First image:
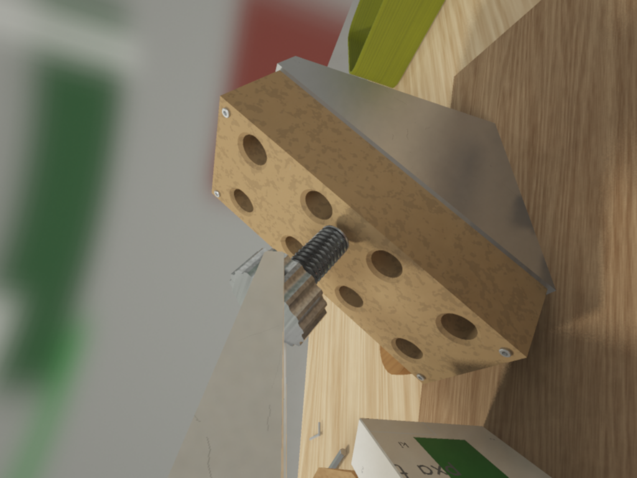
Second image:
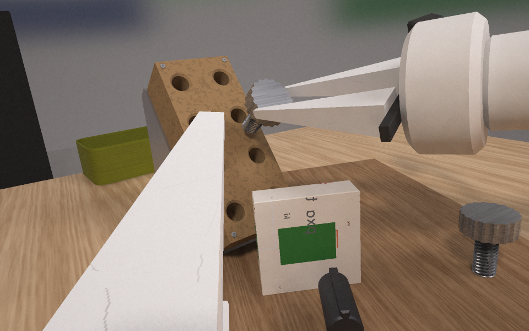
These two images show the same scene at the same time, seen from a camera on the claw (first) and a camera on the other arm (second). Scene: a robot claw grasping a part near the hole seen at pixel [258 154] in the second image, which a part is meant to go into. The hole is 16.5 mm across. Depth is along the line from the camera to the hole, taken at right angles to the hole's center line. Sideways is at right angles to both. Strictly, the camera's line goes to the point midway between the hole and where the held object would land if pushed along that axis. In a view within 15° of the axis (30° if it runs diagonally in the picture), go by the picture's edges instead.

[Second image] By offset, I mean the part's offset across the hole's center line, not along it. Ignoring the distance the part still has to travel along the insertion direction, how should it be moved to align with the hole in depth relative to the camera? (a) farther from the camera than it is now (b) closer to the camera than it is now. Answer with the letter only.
b
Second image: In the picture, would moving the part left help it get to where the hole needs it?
No
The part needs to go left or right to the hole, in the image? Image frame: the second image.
Right
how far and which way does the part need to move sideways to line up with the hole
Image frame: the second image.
22 mm right
